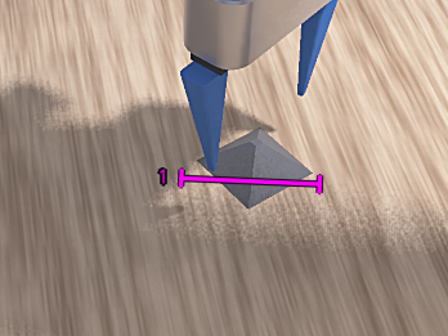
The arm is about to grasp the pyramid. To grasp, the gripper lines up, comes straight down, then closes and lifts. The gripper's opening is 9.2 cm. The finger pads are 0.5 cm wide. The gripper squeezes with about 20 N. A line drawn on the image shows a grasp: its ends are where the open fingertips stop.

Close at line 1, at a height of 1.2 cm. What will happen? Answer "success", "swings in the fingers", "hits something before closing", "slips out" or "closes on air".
closes on air
